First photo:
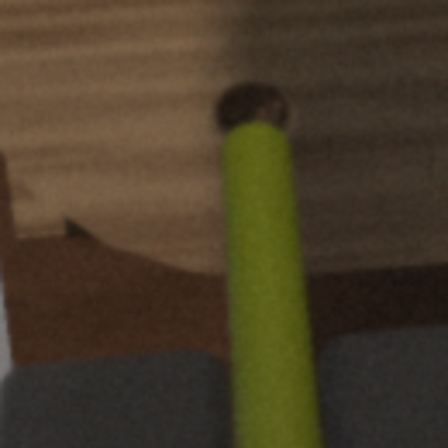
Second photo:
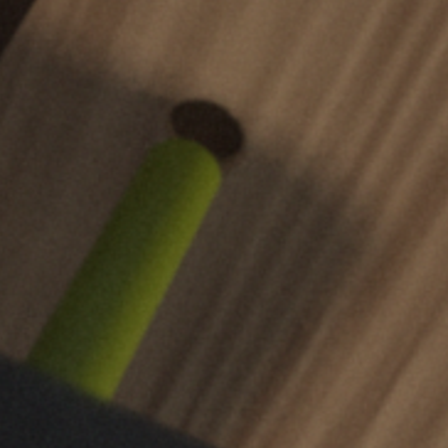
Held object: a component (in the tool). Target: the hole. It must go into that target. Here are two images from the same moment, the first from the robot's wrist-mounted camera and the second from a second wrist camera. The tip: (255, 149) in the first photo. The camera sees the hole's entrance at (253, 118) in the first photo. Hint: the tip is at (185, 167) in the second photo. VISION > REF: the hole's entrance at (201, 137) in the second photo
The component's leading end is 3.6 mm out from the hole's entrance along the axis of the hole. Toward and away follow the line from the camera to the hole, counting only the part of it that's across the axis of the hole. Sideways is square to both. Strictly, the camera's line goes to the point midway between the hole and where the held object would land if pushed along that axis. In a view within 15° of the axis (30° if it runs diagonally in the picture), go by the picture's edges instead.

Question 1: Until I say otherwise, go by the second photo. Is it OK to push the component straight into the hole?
Yes. It's lined up and straight, so slide it straight in.
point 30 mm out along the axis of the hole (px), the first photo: (277, 423)
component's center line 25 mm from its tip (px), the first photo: (275, 406)
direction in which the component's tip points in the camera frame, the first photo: [-0.11, -0.43, 0.90]
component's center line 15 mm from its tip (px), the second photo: (102, 316)
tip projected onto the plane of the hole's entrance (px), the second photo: (201, 136)
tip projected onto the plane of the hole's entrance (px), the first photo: (252, 118)
